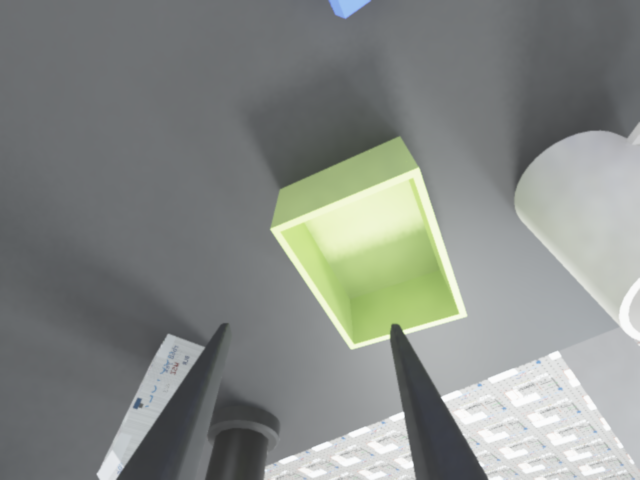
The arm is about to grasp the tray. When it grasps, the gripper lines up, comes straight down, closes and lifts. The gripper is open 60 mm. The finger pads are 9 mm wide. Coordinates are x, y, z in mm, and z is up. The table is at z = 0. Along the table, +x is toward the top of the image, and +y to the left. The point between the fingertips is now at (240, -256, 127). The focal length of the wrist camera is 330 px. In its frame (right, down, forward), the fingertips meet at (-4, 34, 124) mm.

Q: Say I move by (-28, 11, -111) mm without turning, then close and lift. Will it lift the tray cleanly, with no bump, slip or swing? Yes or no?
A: Yes
